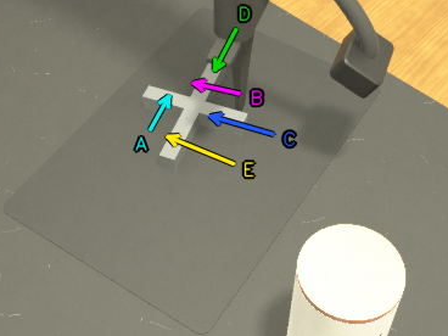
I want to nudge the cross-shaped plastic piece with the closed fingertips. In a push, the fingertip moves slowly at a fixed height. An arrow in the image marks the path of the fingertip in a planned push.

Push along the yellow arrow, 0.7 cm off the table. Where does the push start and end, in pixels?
From [233, 163] to [167, 136]

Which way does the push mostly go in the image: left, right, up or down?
left

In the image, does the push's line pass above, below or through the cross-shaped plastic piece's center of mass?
Below it

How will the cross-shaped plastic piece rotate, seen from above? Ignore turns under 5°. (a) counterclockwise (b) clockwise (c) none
b
